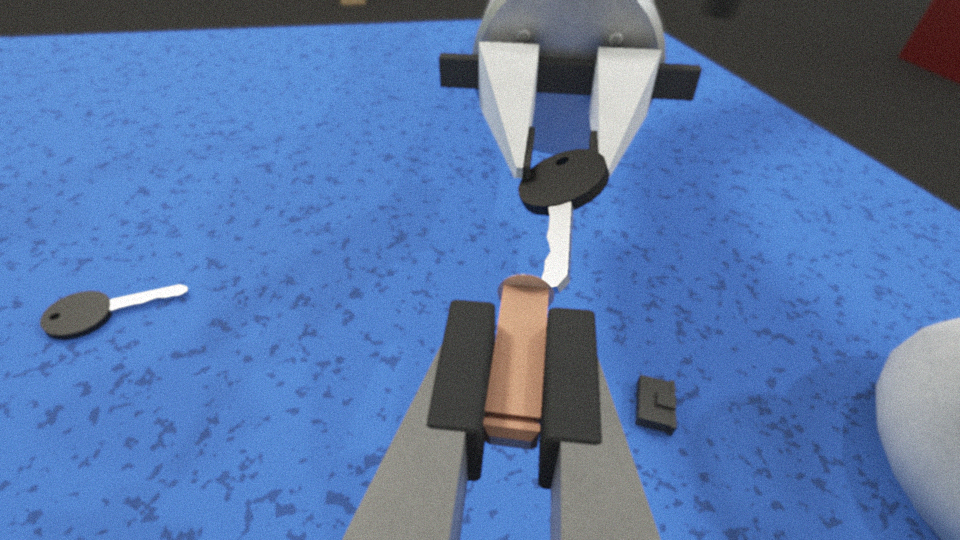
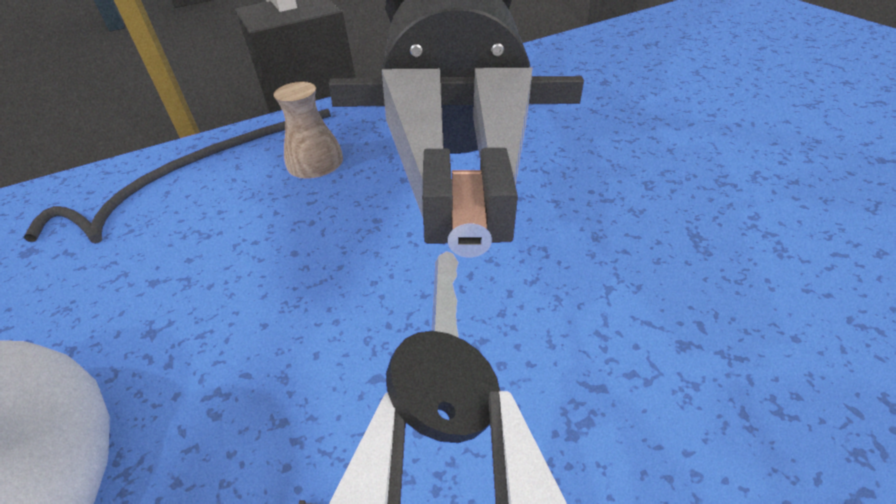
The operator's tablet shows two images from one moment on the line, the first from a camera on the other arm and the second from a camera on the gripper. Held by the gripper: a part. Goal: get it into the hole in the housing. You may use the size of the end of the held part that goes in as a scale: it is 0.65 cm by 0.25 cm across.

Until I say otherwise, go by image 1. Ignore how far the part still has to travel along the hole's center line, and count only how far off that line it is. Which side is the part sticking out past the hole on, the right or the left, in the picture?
right
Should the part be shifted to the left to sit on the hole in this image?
Yes
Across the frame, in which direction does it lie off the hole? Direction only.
right
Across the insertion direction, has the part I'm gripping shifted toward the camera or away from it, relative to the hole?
It has shifted away from the camera.
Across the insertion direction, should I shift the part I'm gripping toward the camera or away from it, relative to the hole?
I should shift it toward the camera.
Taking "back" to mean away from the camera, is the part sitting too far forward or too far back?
too far back
